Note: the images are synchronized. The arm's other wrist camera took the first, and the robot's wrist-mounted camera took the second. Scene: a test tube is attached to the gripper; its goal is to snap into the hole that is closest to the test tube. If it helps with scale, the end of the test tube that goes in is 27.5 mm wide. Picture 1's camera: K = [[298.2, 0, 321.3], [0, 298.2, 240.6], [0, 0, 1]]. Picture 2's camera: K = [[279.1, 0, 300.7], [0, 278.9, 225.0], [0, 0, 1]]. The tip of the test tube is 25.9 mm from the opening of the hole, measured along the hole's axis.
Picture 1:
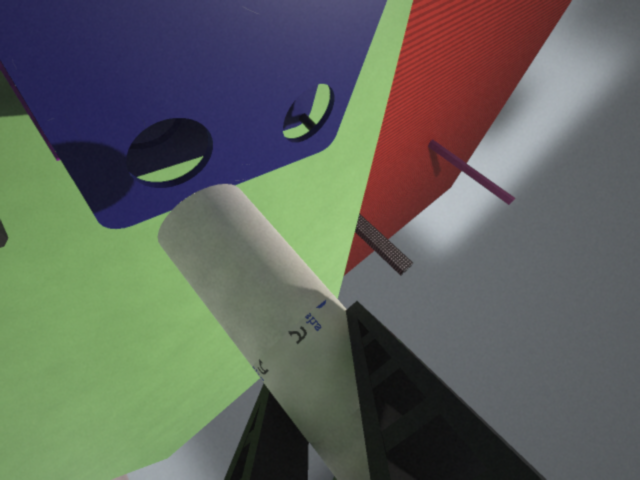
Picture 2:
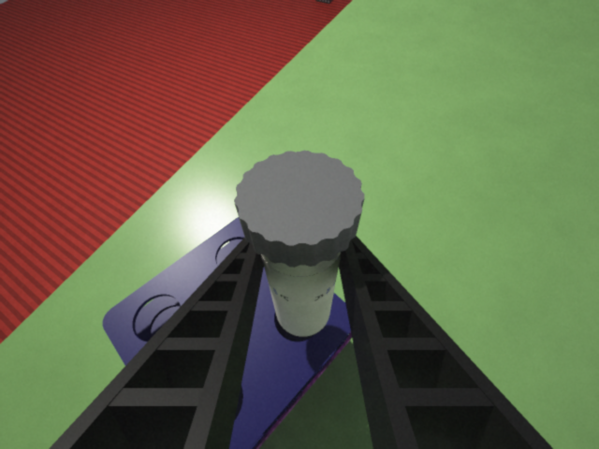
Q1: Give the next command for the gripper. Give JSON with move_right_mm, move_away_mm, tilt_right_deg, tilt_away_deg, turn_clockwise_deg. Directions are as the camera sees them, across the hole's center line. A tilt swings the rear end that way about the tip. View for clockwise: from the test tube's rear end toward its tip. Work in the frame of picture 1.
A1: {"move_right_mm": 4.2, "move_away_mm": 1.6, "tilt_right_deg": -2, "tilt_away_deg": -3, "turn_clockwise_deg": 0}
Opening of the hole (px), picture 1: (173, 155)
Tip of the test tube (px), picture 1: (202, 216)
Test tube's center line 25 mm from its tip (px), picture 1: (254, 280)
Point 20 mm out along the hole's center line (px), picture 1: (205, 198)
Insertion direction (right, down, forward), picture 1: [-0.63, -0.73, 0.26]
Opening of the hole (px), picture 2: (297, 316)
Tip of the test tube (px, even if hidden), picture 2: (303, 309)
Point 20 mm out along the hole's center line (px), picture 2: (297, 306)
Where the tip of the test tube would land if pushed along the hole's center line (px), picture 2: (302, 322)
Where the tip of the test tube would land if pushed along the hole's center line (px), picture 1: (159, 159)
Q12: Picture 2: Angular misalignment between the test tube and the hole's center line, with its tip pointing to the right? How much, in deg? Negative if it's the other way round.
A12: 1
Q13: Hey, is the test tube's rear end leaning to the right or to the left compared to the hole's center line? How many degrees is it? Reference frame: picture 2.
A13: 1 degree left
